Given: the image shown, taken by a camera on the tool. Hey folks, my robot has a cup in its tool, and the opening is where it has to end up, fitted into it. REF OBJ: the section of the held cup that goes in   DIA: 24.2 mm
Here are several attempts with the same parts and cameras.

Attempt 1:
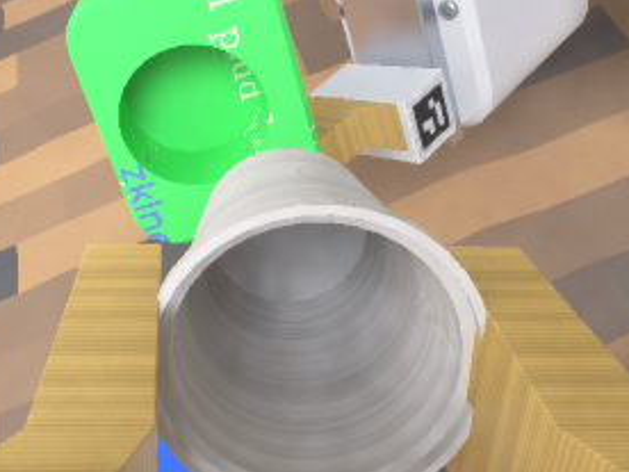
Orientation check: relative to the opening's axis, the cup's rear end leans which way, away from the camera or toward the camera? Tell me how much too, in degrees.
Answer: 8° toward
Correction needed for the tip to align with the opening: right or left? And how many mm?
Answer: 12.0 mm left

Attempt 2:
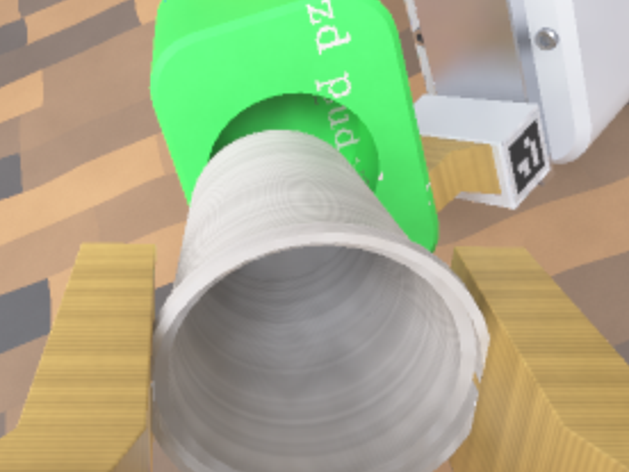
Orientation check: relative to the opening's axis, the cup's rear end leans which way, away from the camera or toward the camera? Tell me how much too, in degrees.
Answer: 0°
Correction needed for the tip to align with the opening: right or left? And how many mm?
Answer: 3.6 mm right

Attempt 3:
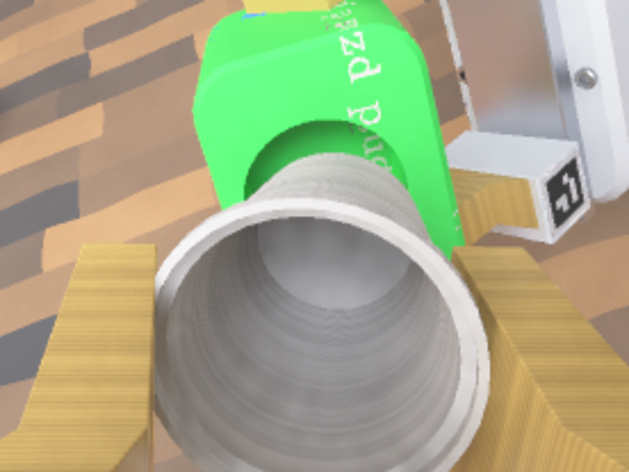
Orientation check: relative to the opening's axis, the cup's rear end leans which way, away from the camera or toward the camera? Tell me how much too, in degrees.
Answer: 8° toward
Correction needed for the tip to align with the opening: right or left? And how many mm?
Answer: 0.2 mm left

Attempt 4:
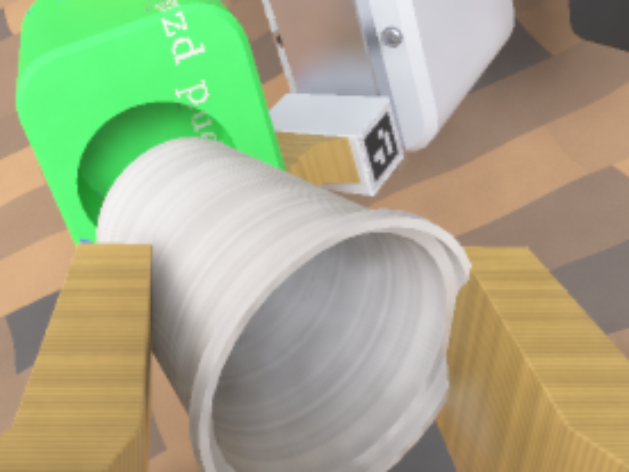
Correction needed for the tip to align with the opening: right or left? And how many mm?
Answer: 0.8 mm left

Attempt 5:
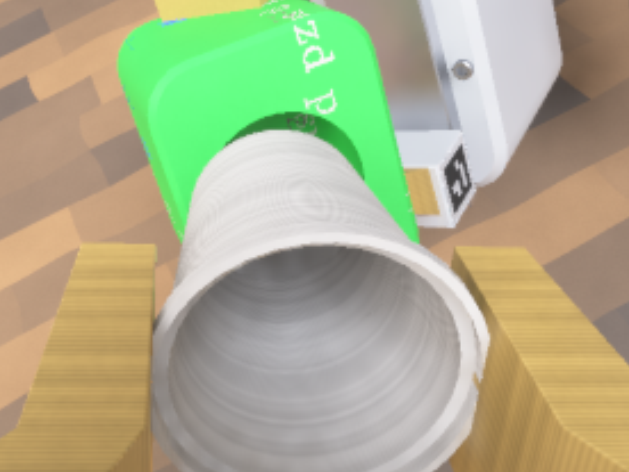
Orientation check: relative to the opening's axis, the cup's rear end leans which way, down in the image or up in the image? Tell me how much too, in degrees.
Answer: 6° down
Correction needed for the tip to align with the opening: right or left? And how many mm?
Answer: 5.4 mm right

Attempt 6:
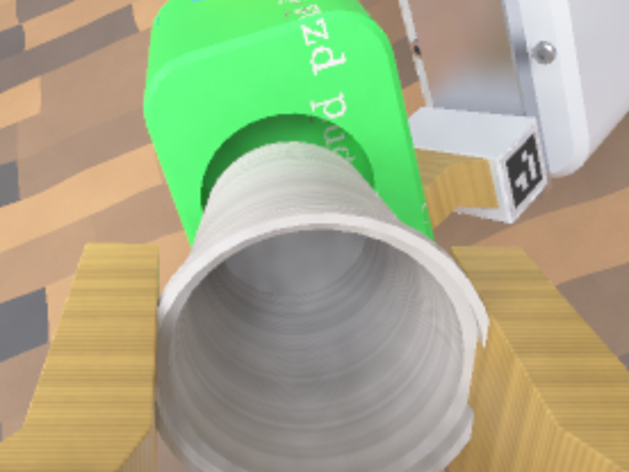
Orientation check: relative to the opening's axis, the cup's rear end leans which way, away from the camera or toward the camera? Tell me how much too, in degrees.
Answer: 6° toward
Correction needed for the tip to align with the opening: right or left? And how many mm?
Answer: 0.7 mm right

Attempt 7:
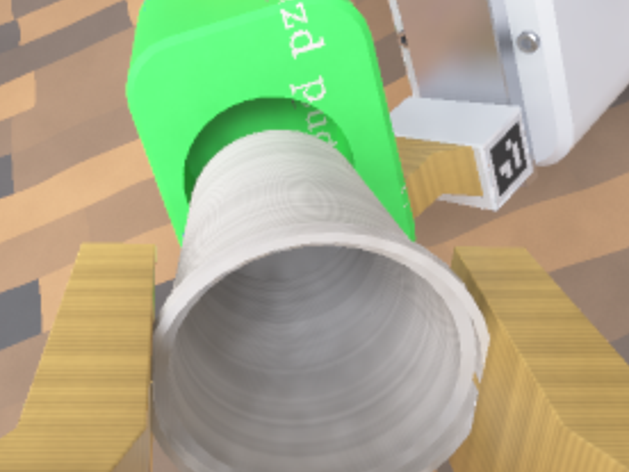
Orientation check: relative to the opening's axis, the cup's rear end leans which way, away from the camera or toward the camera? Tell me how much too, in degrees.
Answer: 0°
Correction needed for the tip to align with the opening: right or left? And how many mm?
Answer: 0.0 mm

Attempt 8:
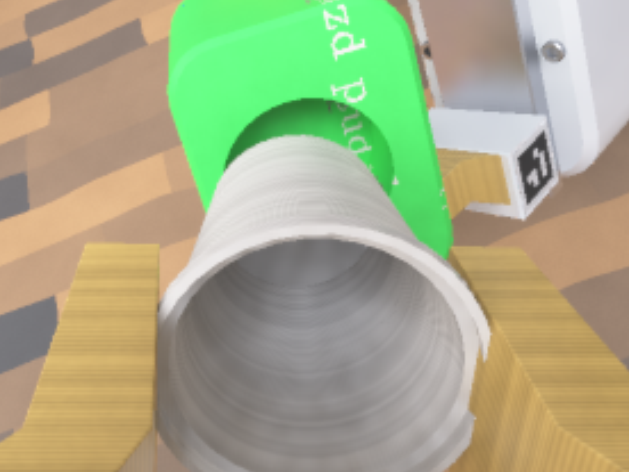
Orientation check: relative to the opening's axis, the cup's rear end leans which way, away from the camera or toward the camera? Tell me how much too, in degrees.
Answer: 2° toward
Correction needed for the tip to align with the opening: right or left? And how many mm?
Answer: 3.3 mm right
